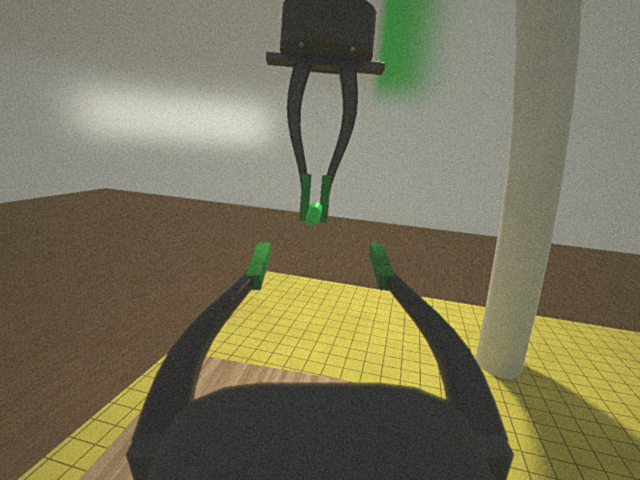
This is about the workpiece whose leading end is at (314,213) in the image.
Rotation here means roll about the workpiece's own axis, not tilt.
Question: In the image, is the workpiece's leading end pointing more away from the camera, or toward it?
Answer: Toward

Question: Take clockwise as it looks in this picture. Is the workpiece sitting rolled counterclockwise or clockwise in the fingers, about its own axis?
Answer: Clockwise
